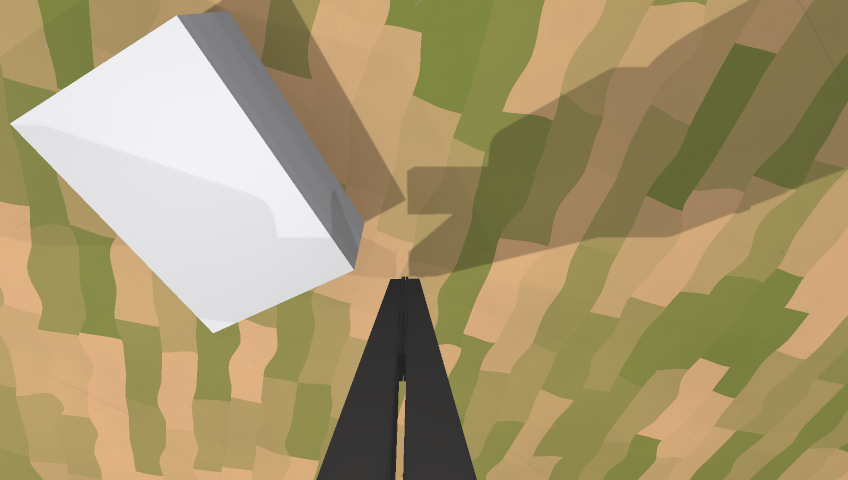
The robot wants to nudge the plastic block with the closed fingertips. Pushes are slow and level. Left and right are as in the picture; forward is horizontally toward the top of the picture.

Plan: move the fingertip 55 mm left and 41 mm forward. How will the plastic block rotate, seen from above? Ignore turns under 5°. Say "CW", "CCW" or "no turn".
no turn
